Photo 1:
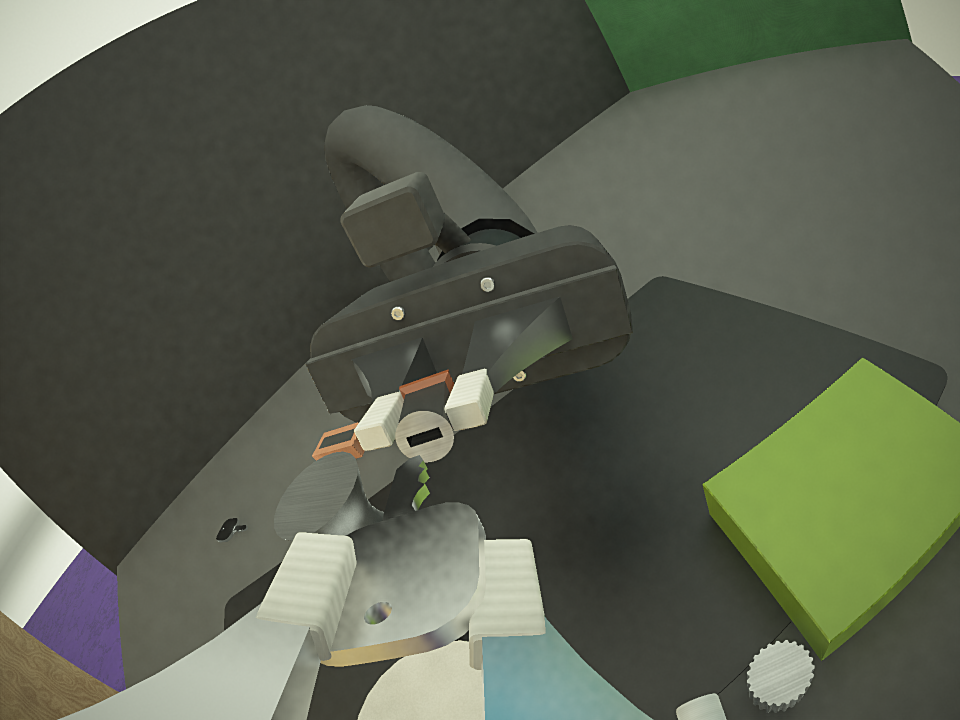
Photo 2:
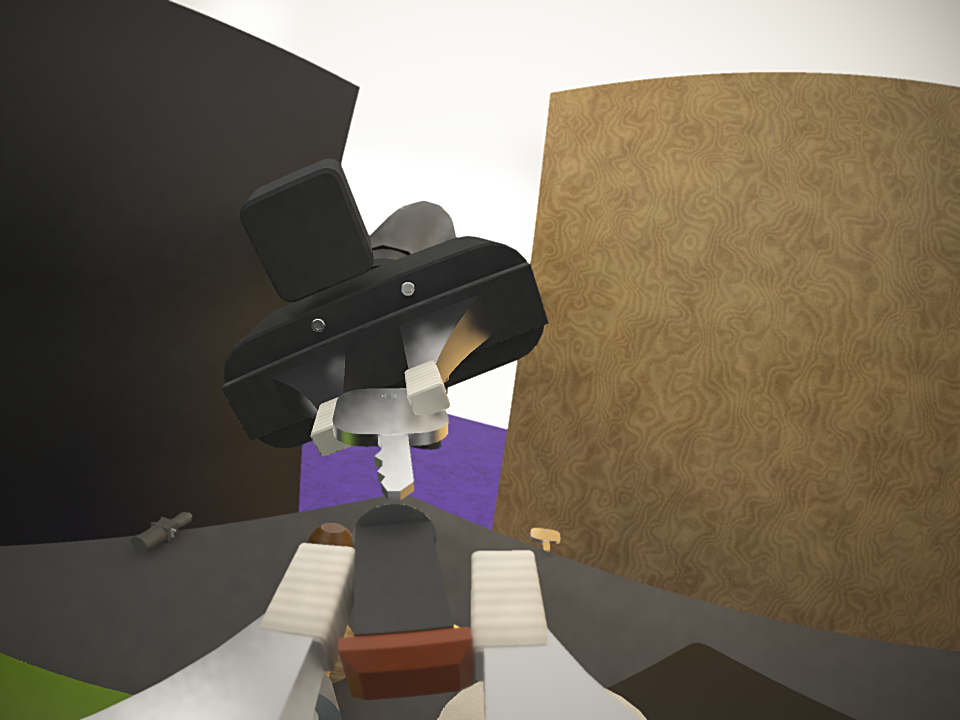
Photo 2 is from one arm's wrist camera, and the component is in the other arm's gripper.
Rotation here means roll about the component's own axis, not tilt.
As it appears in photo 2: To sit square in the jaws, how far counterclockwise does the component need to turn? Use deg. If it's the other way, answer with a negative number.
22
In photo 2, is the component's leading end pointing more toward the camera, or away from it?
Toward
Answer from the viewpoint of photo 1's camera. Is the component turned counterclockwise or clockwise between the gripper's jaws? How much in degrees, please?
22 deg counterclockwise
